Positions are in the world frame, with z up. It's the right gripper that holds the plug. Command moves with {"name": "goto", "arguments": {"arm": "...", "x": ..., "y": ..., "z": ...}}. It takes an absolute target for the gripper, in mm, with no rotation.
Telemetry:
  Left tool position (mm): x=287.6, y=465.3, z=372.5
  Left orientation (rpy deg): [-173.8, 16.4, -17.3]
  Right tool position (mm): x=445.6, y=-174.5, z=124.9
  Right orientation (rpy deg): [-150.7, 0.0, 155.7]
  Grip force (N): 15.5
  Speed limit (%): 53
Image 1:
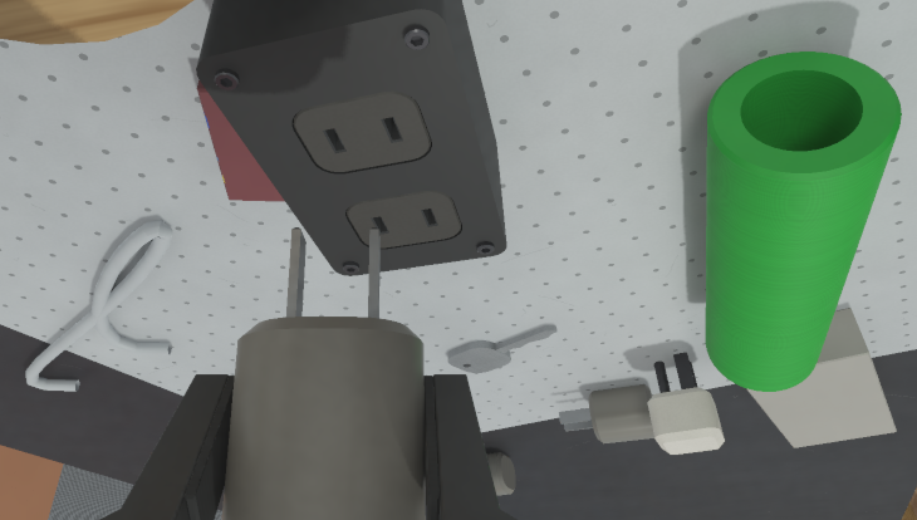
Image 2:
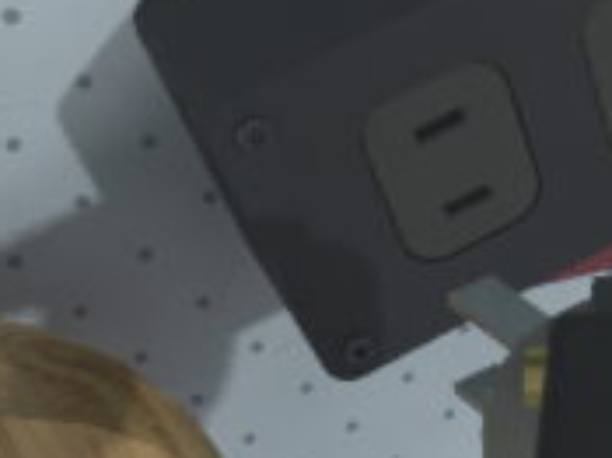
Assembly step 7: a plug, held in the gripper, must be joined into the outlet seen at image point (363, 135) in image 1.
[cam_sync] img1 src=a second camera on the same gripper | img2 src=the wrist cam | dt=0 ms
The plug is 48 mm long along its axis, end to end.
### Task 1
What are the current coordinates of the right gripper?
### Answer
x=445.6, y=-174.5, z=124.9
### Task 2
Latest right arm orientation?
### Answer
[-150.7, 0.0, 155.7]
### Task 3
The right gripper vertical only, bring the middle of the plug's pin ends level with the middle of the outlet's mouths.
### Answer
{"name": "goto", "arguments": {"arm": "right", "x": 445.6, "y": -174.5, "z": 91.9}}
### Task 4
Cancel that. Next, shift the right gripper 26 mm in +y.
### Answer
{"name": "goto", "arguments": {"arm": "right", "x": 445.6, "y": -148.5, "z": 124.9}}
